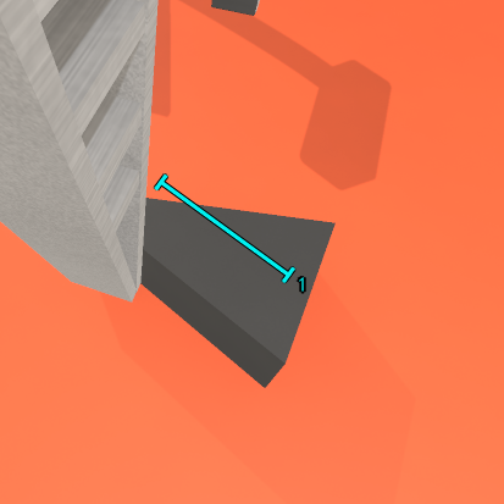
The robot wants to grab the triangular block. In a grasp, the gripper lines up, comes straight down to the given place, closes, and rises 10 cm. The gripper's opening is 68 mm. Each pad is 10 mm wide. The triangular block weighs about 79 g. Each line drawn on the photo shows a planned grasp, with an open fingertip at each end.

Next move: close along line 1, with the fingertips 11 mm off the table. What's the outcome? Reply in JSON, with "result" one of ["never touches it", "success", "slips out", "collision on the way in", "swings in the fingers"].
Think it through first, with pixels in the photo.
Open fingertips: (161, 182) and (288, 274)
Way in: a finger hits the triangular block at (294, 259).
Answer: {"result": "collision on the way in"}
